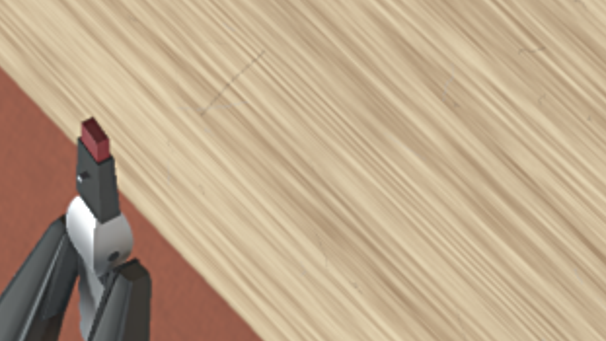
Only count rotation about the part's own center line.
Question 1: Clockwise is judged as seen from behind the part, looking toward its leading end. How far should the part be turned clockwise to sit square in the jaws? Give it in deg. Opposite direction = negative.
+13
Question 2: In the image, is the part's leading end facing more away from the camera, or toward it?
toward
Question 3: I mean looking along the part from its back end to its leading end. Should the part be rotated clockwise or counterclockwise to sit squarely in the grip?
clockwise
